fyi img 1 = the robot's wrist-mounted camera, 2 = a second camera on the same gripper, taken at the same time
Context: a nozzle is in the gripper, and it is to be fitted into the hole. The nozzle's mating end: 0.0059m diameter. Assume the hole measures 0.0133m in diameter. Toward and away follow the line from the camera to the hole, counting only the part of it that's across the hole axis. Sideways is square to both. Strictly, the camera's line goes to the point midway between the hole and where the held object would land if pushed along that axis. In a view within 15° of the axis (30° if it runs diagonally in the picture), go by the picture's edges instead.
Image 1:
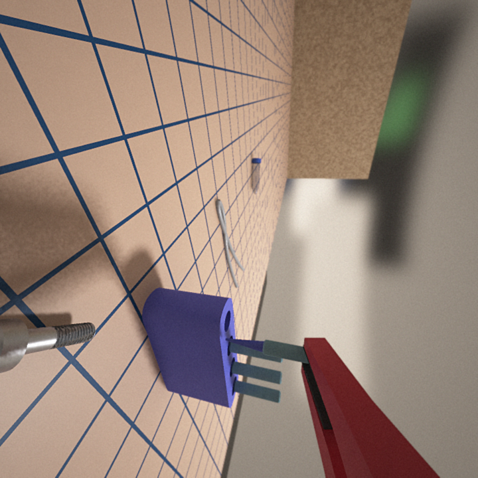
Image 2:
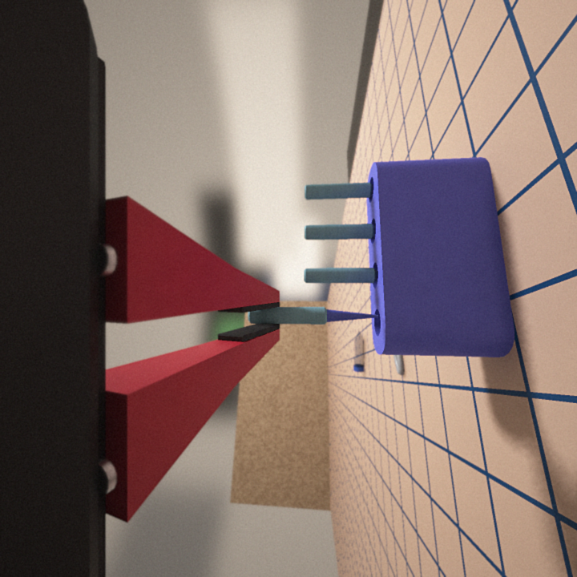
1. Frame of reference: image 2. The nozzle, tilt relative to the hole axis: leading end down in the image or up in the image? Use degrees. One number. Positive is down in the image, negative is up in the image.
0
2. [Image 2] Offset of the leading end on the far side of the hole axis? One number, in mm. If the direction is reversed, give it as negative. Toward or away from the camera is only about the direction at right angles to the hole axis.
-11.7
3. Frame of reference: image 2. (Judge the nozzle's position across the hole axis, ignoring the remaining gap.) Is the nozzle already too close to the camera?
Yes
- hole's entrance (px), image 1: (227, 320)
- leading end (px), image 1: (225, 339)
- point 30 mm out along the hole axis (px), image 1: (274, 329)
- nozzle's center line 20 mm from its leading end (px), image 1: (258, 345)
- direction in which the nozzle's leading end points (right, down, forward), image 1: [-0.97, -0.07, 0.25]
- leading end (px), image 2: (377, 316)
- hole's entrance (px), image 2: (377, 322)
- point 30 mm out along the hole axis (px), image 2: (316, 321)
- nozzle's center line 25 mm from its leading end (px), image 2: (322, 315)
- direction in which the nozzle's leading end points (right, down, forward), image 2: [1.00, 0.00, -0.10]
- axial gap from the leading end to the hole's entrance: 2.3 mm
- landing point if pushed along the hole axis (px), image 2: (383, 316)
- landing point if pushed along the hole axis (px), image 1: (221, 338)
